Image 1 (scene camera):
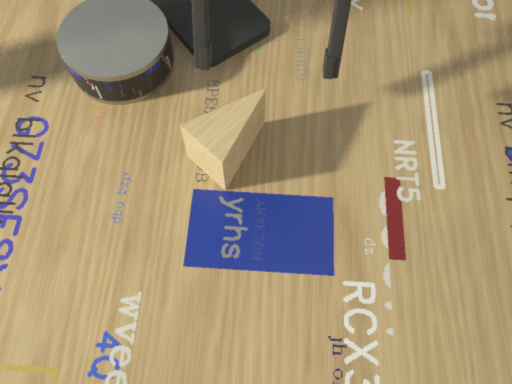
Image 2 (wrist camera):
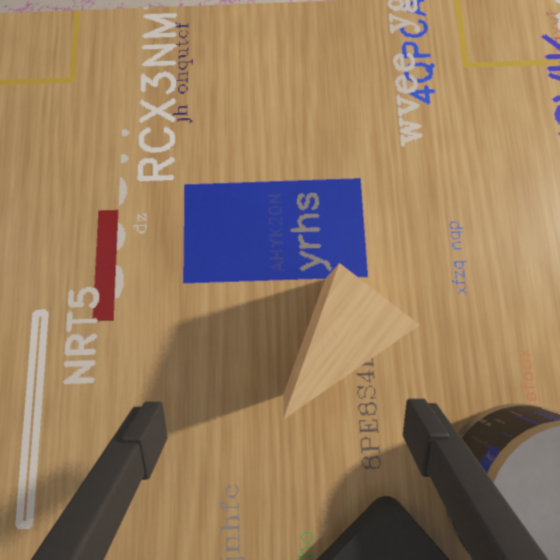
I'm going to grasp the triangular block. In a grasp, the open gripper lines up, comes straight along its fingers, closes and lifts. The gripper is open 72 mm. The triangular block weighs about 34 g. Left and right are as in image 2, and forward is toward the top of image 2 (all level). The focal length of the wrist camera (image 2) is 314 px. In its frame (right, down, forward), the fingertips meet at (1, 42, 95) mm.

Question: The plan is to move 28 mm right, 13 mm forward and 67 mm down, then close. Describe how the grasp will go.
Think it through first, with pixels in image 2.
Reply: Open fingertips: (267, 355) and (406, 353)
Their height above the table: 7 mm
Way in: clear.
The fingers overlap it by 43 mm from their tips.
Width at the pads: 32 mm
Once gripped, the pads press on it about 20° from head-on.
Weight: about 34 g
Center of mass: (338, 332)
The pads can hold that.
Answer: It's held firmly, and lifts cleanly.

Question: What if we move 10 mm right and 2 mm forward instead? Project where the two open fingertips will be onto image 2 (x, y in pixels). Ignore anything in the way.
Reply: (198, 414) and (436, 411)

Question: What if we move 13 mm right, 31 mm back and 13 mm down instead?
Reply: (214, 507) and (434, 505)

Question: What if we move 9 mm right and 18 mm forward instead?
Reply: (197, 360) and (429, 357)

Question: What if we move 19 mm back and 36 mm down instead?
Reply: (196, 442) and (372, 440)

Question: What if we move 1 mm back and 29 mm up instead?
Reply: (116, 462) and (455, 459)

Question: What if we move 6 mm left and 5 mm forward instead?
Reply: (147, 403) and (383, 401)

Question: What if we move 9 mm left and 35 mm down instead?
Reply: (174, 395) and (348, 392)

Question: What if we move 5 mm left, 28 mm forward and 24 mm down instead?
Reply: (180, 327) and (364, 325)
